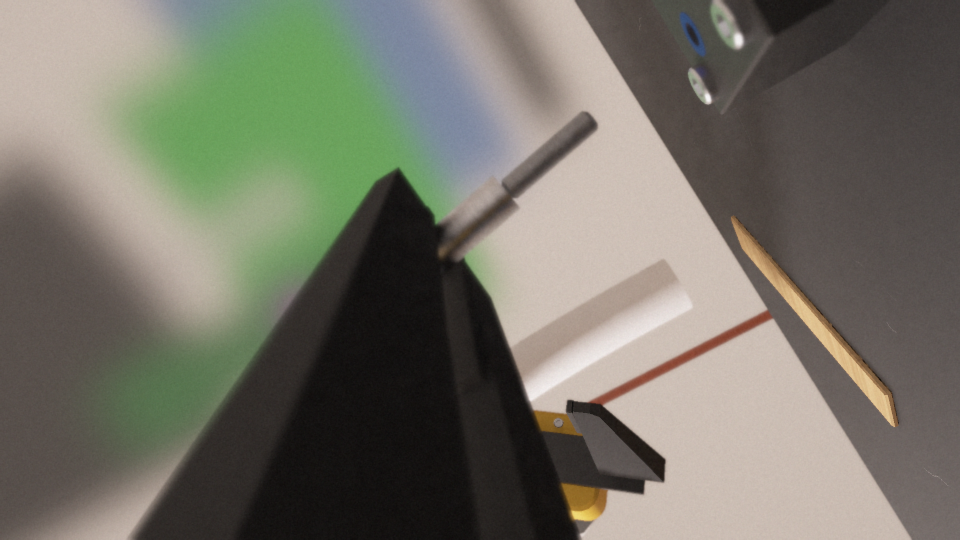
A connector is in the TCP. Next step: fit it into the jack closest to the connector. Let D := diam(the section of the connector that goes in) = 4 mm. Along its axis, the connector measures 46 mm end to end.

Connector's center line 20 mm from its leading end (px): (497, 199)
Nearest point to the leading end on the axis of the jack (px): (581, 101)
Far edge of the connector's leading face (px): (591, 119)
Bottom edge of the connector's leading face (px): (597, 125)
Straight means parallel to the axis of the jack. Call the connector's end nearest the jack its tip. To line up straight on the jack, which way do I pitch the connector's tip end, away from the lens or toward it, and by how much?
Toward the lens, 5°
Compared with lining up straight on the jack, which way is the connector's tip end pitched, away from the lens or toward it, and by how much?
Away from the lens, 5°
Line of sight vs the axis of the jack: 76°
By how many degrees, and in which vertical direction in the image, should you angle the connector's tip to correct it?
10° down
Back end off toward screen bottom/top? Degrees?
Toward screen bottom, 10°
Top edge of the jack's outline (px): (686, 22)
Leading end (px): (592, 118)
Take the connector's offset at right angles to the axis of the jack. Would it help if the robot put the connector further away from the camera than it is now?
Yes
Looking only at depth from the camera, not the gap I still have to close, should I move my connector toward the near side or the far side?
Toward the far side.
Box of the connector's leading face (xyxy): [586, 111, 598, 125]
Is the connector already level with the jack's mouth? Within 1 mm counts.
No
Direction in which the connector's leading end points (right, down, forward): [0.76, -0.64, -0.11]
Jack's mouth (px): (692, 34)
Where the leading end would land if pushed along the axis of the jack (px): (707, 49)
